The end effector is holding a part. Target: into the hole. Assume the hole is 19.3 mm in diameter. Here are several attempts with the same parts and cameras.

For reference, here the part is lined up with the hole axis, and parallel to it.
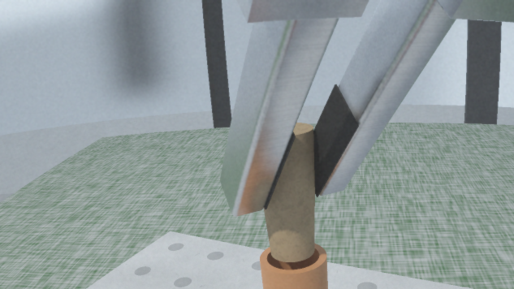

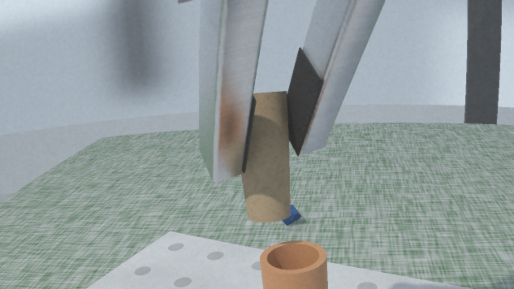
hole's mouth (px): [293, 256]
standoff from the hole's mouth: 13 mm

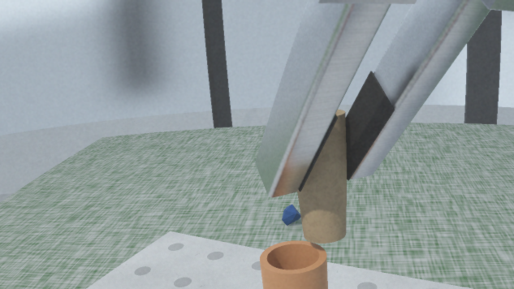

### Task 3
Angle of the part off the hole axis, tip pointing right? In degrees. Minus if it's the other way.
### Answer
1
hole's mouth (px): [293, 256]
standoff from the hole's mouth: 5 mm

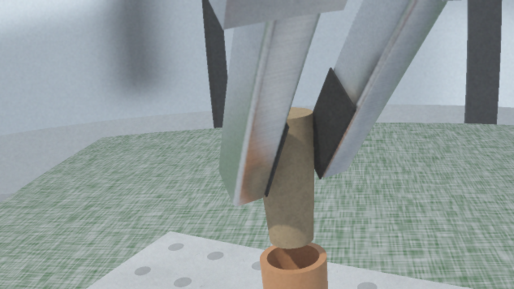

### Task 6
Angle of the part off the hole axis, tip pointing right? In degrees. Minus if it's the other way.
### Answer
0
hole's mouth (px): [293, 256]
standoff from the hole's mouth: 7 mm

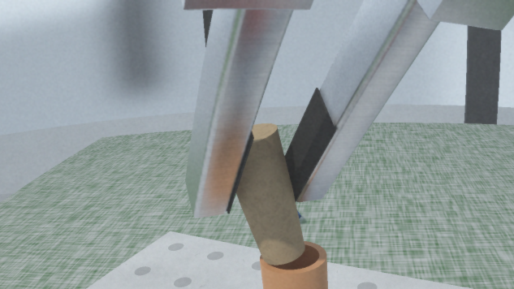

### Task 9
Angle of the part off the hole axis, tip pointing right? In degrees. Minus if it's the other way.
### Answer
11
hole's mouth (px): [293, 256]
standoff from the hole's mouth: 3 mm

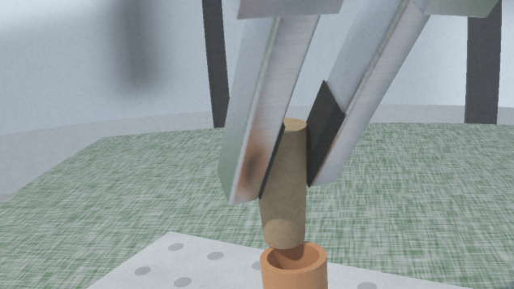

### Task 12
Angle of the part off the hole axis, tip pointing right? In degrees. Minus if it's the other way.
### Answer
-1
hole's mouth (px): [293, 256]
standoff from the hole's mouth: 1 mm

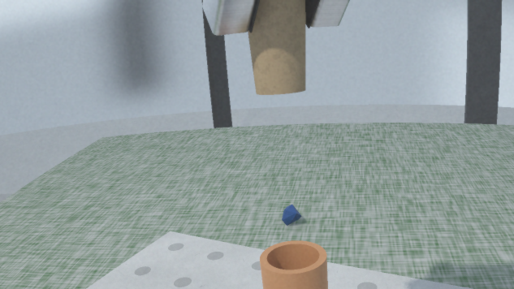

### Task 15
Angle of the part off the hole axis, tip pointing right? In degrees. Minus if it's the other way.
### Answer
0
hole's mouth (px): [293, 256]
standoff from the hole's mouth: 60 mm

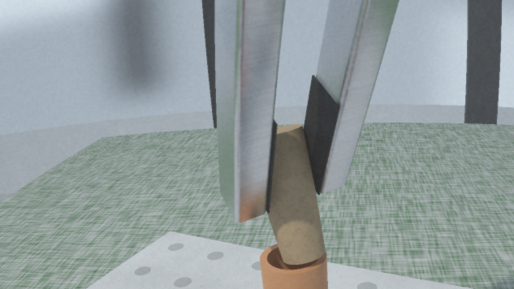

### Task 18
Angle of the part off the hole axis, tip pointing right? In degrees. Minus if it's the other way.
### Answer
9
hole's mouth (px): [293, 256]
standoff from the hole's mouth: 2 mm
